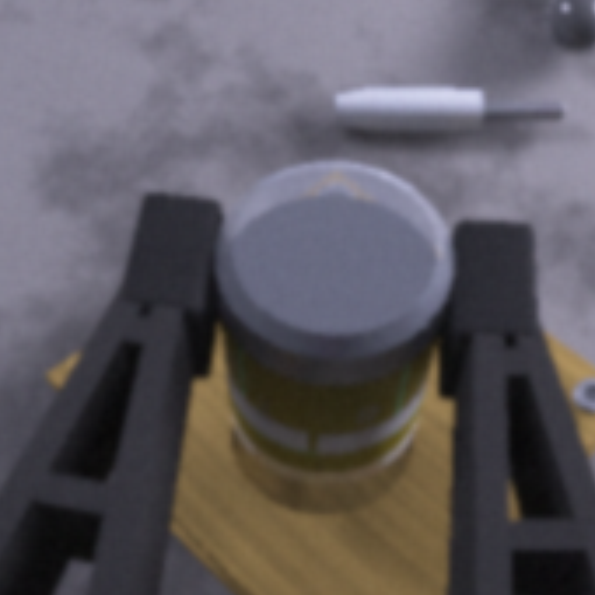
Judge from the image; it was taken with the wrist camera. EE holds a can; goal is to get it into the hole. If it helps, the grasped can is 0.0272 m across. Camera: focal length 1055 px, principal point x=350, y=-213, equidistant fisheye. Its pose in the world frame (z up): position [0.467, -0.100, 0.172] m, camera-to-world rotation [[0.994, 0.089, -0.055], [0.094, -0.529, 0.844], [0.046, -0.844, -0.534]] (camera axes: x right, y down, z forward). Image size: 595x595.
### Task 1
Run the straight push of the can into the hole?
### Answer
Yes. It's lined up and straight, so push it straight in.
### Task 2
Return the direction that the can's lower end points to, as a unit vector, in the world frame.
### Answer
[0.00, 0.00, -1.00]
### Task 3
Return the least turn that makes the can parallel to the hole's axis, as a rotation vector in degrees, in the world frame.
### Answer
[0, 0, 0]
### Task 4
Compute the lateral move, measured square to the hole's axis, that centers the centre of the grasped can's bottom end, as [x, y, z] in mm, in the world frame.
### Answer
[-0.1, 0.2, 0.0]
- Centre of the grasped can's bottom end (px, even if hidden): x=324, y=405
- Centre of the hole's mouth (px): x=322, y=433
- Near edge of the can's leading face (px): x=319, y=475
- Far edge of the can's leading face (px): x=328, y=338
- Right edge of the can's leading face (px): x=404, y=409
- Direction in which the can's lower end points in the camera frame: [-0.05, 0.84, 0.53]
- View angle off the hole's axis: 23°
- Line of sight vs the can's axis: 24°
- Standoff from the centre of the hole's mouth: 1.2 cm
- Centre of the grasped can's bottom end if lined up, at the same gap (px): x=324, y=403
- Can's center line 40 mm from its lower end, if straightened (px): x=333, y=268
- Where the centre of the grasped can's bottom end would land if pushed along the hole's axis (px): x=322, y=434
